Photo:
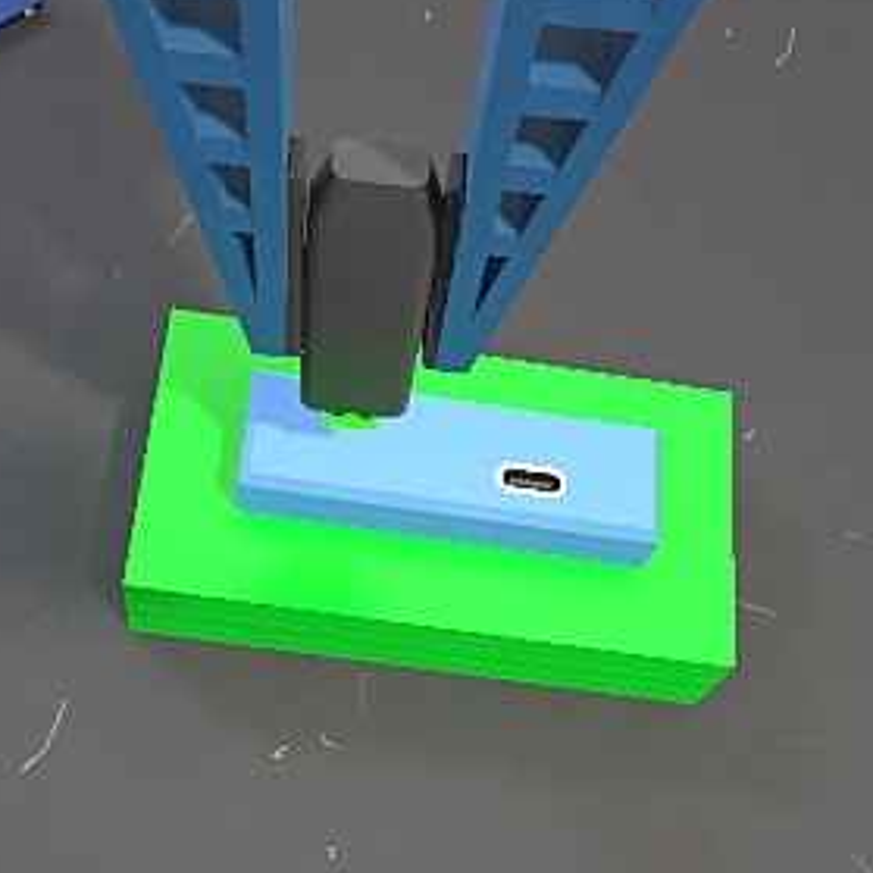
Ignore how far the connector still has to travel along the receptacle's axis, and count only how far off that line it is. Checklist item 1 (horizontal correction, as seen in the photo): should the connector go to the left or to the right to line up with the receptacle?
Right
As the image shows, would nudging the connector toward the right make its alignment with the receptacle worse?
No
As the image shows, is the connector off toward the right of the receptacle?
No
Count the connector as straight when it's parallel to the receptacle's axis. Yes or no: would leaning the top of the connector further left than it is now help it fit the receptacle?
no
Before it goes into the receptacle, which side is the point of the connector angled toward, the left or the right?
It's angled toward the right.
